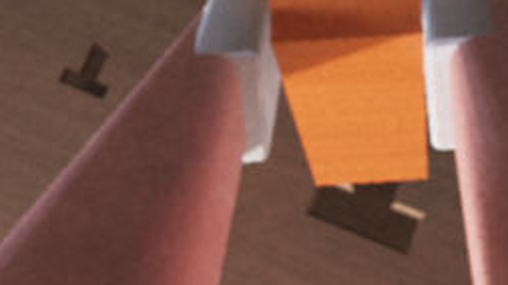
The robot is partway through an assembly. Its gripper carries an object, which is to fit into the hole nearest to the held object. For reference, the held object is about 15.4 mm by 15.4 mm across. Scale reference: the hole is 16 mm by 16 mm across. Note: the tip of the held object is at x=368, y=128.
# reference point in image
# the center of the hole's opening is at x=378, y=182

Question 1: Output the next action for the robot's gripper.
Roll the object 25° clockwise, as seen from its back end. Shift the object 1 mm right and 3 mm toward the bottom of the picture. Then slide it straight in.
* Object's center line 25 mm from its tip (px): x=360, y=76
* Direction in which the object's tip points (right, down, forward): [0.03, 0.40, 0.91]
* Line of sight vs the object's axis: 15°
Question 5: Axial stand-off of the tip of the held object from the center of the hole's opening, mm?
Unclear when looking along the axis: about 19 to 43 mm. A look from the side would help.
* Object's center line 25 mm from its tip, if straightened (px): x=366, y=78
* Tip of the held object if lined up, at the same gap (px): x=377, y=146
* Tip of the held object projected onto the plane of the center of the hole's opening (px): x=370, y=165
